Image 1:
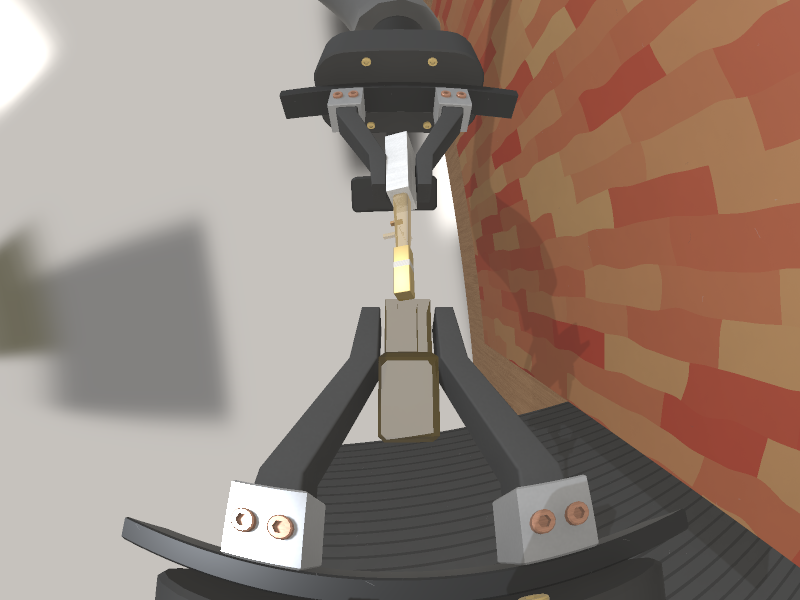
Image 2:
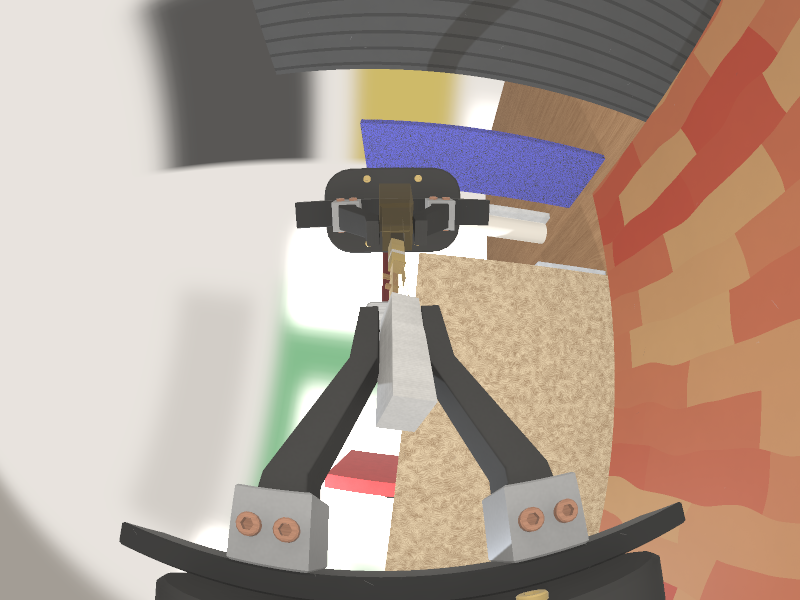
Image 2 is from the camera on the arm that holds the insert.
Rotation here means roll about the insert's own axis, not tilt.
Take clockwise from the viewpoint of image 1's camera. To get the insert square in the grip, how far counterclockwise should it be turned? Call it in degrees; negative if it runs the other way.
-17
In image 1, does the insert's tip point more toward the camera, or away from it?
Toward
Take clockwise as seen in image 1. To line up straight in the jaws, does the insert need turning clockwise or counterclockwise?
Clockwise
